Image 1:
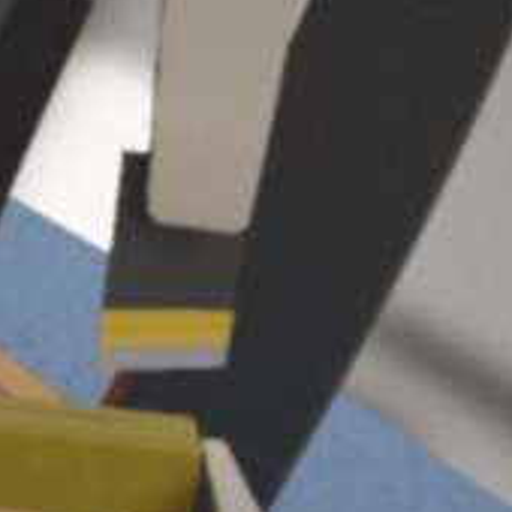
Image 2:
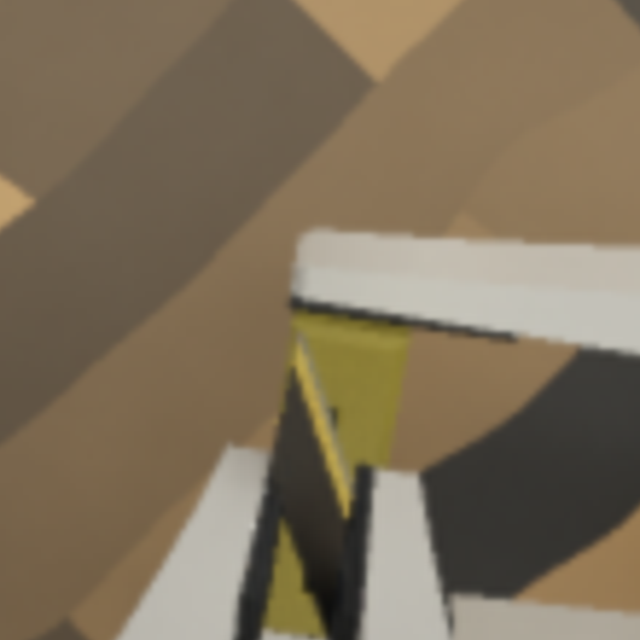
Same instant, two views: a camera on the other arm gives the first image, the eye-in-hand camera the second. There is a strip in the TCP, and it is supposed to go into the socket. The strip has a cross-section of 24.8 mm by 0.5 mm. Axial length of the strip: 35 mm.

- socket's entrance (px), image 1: (69, 414)
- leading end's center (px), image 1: (161, 367)
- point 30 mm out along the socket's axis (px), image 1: (89, 241)
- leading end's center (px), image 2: (333, 432)
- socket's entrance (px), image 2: (318, 504)
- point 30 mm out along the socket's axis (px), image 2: (299, 632)
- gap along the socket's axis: 10 mm
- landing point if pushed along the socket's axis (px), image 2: (339, 396)
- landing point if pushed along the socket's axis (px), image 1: (152, 424)

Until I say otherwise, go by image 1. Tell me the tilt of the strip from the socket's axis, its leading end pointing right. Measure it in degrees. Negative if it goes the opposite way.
0

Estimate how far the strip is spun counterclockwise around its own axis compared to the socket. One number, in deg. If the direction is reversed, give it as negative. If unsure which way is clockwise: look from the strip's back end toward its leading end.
+25

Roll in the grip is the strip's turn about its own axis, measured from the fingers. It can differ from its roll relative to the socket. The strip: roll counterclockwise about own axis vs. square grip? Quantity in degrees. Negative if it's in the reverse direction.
+25
